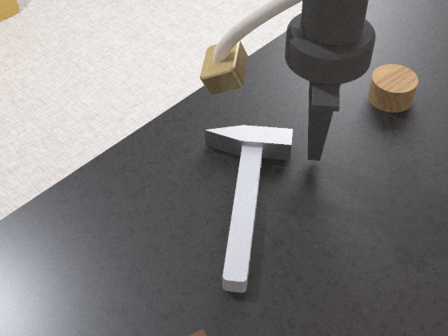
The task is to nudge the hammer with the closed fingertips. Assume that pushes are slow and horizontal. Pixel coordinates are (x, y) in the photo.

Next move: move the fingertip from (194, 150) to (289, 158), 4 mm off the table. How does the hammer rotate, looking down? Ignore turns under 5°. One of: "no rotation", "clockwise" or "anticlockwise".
anticlockwise
